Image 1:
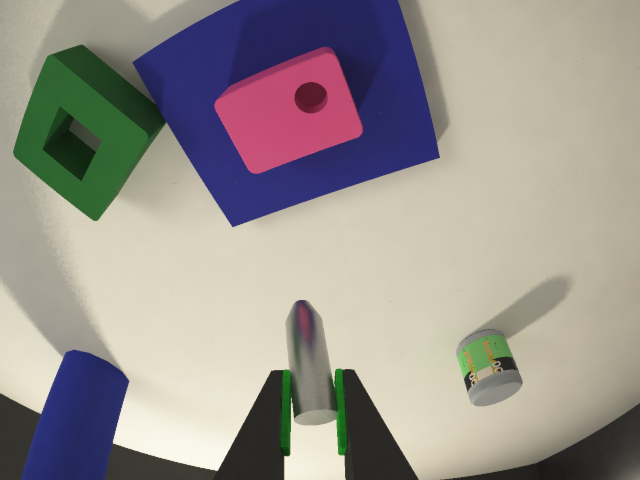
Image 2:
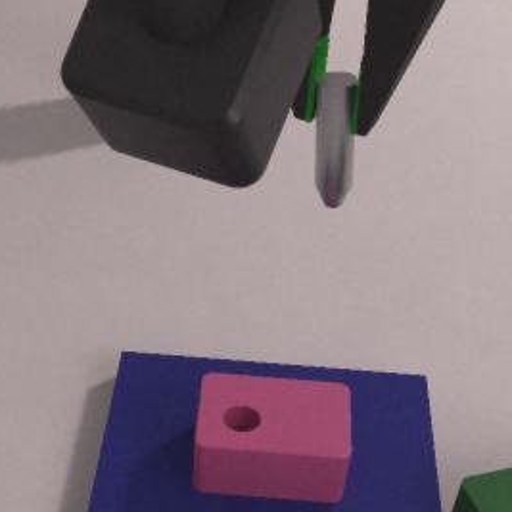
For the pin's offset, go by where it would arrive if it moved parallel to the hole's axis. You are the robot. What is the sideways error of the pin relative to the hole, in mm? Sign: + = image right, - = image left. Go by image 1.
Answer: -2.0 mm
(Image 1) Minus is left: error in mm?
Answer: -2.0 mm
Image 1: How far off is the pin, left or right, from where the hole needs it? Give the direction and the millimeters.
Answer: 2.0 mm left
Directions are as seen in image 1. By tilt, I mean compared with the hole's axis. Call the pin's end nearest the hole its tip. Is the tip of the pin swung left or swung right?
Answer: It's swung left.
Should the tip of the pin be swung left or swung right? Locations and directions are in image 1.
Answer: It should be swung right.
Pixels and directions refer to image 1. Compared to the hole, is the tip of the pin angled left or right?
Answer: Left.
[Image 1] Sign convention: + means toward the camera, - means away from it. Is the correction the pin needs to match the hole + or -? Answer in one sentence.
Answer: The correction is +.
